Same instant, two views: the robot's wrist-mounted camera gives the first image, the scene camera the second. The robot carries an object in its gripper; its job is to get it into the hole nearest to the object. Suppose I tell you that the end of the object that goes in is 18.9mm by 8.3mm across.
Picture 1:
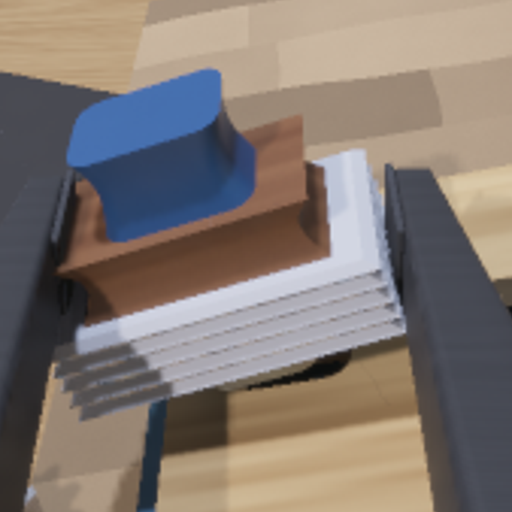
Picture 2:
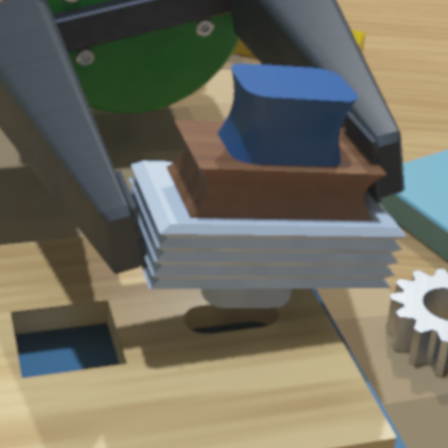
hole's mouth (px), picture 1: (289, 361)
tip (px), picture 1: (265, 360)
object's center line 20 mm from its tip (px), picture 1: (217, 263)
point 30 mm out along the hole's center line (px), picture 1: (245, 204)
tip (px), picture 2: (244, 296)
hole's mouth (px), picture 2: (231, 316)
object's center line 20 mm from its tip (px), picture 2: (264, 210)
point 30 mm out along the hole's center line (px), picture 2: (242, 188)
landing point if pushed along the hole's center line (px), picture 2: (243, 307)
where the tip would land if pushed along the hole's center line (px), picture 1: (269, 374)
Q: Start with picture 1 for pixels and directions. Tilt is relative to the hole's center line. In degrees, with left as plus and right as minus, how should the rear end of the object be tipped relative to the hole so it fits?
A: -7.8°
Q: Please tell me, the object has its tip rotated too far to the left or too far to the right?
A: Too far to the right.
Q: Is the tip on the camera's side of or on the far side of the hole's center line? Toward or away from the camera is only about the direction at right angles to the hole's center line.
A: camera's side
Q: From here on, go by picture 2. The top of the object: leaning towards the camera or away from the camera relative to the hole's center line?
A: away
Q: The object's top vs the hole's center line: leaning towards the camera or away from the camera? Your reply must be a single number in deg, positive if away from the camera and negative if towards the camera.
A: 4.4
